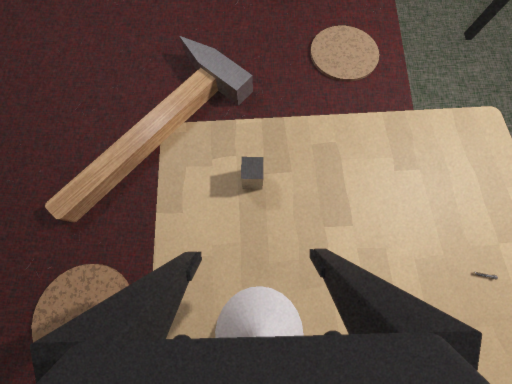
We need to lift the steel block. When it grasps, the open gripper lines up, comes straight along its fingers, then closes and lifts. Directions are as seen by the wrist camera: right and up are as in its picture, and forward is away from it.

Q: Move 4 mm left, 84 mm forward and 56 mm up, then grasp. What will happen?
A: It's held firmly, and lifts cleanly.

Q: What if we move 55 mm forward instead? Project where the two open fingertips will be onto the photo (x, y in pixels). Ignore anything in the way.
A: (216, 238) and (294, 236)

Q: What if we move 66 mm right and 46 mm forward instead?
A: (297, 240) and (378, 238)

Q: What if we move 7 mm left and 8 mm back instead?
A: (185, 259) and (299, 256)

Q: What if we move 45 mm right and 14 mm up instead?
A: (276, 232) and (383, 230)

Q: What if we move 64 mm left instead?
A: (96, 255) and (203, 253)

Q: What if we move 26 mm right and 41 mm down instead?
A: (245, 323) and (352, 320)

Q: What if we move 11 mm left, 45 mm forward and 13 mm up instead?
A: (201, 224) and (283, 222)

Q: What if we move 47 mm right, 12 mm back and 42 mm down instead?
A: (281, 338) and (398, 335)
